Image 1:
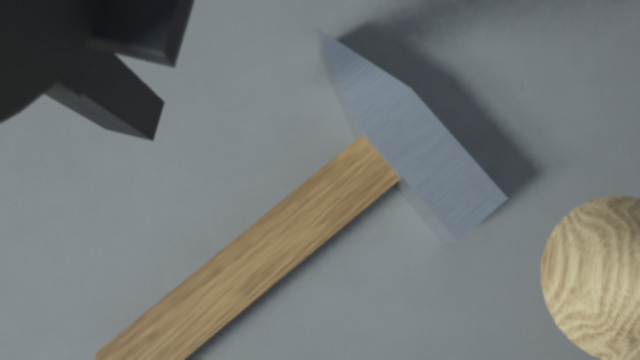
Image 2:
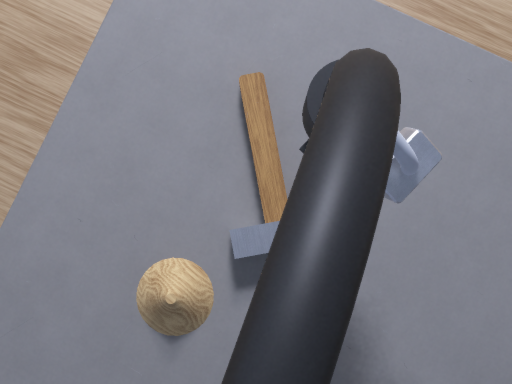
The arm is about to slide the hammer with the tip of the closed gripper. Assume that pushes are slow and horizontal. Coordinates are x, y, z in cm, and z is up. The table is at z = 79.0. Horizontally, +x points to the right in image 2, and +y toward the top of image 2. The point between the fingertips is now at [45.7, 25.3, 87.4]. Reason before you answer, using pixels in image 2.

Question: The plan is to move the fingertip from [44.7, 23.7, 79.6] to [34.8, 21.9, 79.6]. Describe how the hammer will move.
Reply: Center of mass: [275, 229]
Path: [313, 162] to [220, 179]
Looking along the push, its line passes 6.3 cm right of the center of mass.
Pushing on the right turns it counterclockwise.
Answer: It slides, and turns counterclockwise by about 50° (seen from above).
